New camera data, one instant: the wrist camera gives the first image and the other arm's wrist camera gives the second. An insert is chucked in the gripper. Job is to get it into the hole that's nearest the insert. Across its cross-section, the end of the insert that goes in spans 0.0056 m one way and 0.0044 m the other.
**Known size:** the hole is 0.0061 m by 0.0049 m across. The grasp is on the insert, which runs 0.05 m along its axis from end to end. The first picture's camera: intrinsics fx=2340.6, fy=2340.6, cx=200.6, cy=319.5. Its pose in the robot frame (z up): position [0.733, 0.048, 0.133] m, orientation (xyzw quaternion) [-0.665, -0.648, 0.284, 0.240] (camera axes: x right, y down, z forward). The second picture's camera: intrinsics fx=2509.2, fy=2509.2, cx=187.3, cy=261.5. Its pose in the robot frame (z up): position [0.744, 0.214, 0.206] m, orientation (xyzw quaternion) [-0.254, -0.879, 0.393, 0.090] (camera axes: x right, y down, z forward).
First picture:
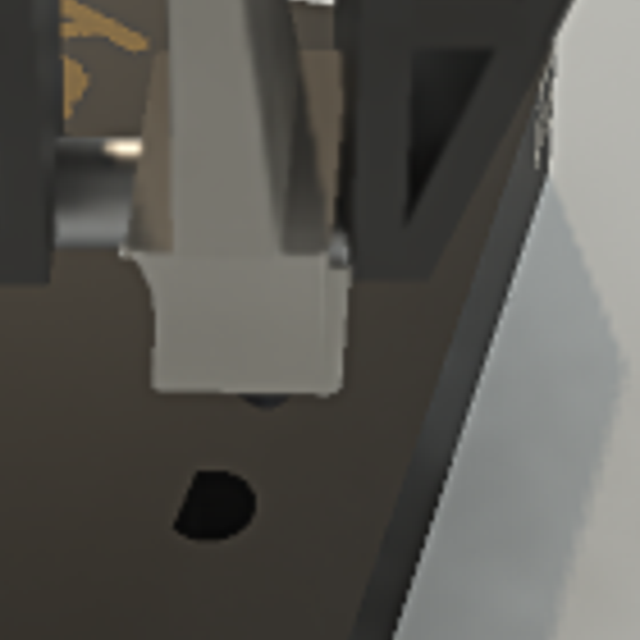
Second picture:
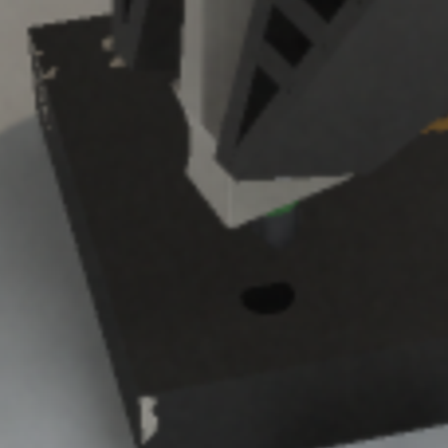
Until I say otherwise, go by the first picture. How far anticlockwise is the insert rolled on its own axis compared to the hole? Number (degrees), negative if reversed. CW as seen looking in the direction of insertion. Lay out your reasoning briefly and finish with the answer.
Across its bottom, its midline runs from (250, 392) to (283, 392)
Matched to the hole, that would run from (251, 389) to (283, 395)
So it's rolled about 12° anticlockwise
So: 12

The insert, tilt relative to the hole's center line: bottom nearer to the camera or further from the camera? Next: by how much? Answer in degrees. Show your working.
If it were straight, the insert would be seen about 42° from end-on
It's seen about 37° from end-on
Its back end leans 42 - 37 = 5° nearer to the camera, so its bottom points further from the camera
So: 5° further

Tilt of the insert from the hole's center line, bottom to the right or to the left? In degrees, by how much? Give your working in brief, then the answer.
Bottom at (267, 392)
30 mm back along its center line: (226, 43)
If it were straight, that would be at (241, 9)
The difference has a component of 17.7 px to the left
At about 19.35 px/mm, that's 17.7 / 19.35 = 0.9 mm
Its back end leans asin(0.9 / 30) = 2° that way, so its bottom points to the right
So: 2° right

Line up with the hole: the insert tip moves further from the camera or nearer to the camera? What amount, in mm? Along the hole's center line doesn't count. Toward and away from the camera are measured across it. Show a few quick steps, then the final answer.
The first picture: bottom at (267, 392), hole at (210, 505)
The second picture: bottom at (279, 241), hole at (267, 296)
Let g be the gap along the axis, d the offset away from the first picture's camera, and s the offset to the right in the first picture
s ≈ 4.2 mm
In the first picture it looks 6.5 mm out along the axis: 0.63 g + 0.78 d - 0.02 s = 6.5
In the second picture it looks 1.4 mm across the axis (right is positive): 0.82 d + 0.57 s = 1.4
Solving: g = 12.0 mm, d = -1.2 mm
So: 1.2 mm further
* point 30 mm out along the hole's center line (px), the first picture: (176, 168)
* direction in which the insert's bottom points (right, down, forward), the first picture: [0.09, 0.62, 0.78]
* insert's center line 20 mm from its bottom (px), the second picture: (259, 99)
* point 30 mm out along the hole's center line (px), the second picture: (261, 85)
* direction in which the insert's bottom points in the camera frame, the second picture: [0.13, 0.72, 0.69]
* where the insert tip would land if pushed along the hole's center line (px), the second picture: (281, 321)
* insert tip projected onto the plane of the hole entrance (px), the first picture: (275, 513)

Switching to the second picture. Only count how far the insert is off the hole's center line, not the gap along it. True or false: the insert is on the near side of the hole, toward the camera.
True

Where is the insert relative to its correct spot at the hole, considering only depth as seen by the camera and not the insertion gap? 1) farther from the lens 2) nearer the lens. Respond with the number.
2

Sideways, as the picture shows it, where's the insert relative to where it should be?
Too far right

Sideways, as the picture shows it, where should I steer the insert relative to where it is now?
Further left
